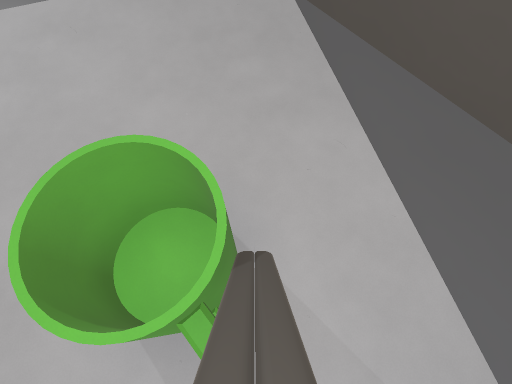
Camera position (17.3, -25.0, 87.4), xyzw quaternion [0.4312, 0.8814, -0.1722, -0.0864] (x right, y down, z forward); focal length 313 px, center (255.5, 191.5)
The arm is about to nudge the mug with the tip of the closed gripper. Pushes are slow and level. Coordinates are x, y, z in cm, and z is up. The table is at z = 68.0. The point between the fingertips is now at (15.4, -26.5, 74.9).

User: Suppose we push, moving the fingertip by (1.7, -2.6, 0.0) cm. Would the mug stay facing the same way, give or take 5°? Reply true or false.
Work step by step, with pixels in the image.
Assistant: The push goes from (254, 255) to (177, 249).
In the image, it goes mostly left.
The center of mass is at (164, 261). Projected to the push's height, it's at (142, 247).
The push's line passes through the center of mass.
Pushing left, through the center of mass, slides it with almost no turn.
Answer: true
